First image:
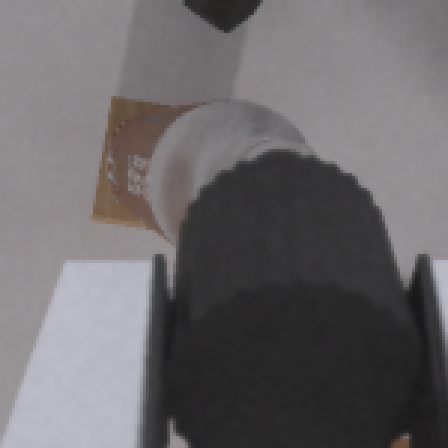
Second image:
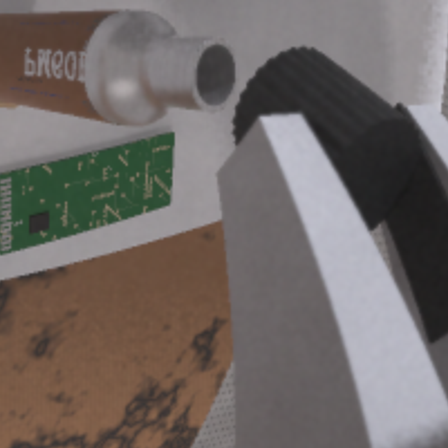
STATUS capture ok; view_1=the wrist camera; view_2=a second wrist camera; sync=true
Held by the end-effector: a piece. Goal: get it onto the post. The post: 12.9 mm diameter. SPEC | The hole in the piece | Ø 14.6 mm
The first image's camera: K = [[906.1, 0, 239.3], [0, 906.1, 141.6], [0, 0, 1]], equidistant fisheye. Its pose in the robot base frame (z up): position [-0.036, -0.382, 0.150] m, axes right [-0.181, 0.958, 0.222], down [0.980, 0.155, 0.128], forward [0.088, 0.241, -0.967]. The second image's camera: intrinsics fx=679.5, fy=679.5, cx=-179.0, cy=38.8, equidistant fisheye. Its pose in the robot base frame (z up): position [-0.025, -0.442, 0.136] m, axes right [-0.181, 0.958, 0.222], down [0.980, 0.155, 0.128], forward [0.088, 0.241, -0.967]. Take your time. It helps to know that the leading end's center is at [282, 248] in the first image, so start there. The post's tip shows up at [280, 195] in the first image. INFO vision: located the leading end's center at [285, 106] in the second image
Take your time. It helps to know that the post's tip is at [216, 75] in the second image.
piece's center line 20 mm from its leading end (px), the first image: [294, 388]
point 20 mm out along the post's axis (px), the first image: [342, 211]
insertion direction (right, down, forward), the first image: [-0.24, -0.02, 0.97]
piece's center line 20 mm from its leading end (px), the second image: [366, 183]
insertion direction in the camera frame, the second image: [-0.24, -0.02, 0.97]
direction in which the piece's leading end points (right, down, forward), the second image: [0.00, -0.39, 0.92]
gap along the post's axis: 19.8 mm
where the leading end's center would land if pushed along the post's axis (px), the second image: [193, 95]
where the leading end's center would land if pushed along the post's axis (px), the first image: [231, 225]
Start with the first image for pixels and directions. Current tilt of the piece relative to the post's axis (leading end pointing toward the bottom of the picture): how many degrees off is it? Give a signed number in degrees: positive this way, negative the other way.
-25.6
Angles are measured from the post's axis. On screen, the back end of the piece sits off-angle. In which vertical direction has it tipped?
Down
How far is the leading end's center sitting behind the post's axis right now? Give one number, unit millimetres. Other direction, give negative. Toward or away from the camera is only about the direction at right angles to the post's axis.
-4.2
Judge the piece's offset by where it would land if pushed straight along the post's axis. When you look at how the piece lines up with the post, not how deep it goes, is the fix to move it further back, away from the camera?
Yes
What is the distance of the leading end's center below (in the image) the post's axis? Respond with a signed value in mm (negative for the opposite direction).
4.9
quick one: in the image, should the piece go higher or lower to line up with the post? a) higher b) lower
a
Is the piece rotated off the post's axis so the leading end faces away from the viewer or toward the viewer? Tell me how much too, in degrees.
away, 5.2 degrees
